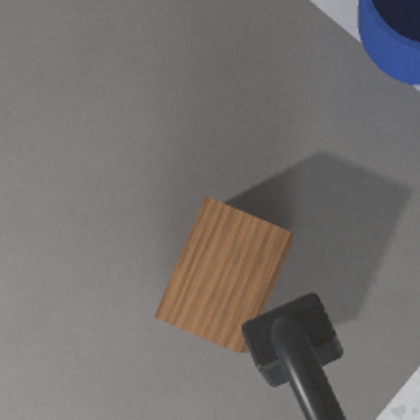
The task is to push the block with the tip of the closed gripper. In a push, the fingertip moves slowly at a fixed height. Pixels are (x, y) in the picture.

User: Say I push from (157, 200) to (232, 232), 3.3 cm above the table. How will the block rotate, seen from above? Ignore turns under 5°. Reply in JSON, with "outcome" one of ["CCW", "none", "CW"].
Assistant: {"outcome": "CW"}
